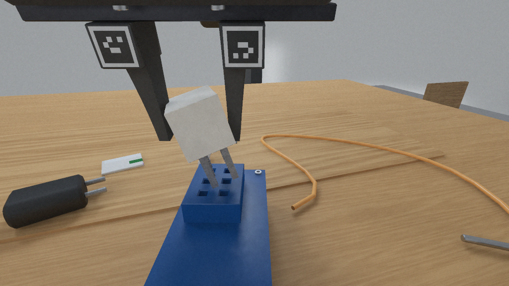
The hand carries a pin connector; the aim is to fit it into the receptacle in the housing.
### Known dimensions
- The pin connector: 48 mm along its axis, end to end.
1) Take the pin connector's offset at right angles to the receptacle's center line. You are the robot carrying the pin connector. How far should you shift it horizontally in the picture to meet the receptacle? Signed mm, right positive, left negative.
-3.2 mm
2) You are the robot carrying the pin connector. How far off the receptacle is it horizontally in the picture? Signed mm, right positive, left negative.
+3.2 mm
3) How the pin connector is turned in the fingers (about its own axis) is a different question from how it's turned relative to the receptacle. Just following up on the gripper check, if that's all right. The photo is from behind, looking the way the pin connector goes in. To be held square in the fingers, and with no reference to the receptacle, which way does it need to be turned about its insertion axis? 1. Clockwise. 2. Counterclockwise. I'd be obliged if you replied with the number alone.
1
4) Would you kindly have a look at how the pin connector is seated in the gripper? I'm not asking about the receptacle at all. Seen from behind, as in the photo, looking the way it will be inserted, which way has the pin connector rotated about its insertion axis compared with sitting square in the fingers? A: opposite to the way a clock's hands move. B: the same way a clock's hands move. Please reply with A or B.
A
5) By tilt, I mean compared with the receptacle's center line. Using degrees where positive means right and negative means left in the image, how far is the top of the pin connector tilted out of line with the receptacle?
-16.8°
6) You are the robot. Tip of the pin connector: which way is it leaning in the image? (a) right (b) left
a
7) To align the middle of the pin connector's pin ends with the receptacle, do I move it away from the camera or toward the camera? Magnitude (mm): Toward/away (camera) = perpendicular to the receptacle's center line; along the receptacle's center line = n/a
Away, 2.4 mm
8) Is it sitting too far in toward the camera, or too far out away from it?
Too far in toward the camera
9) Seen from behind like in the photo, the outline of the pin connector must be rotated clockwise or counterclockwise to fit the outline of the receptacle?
clockwise
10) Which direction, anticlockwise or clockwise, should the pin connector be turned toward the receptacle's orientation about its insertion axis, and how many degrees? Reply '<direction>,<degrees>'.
clockwise,19.0
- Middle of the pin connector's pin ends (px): [221, 171]
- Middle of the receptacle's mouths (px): [216, 180]
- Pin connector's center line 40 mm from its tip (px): [195, 111]
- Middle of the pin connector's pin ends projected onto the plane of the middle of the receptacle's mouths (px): [222, 182]
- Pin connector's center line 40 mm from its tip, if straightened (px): [216, 107]
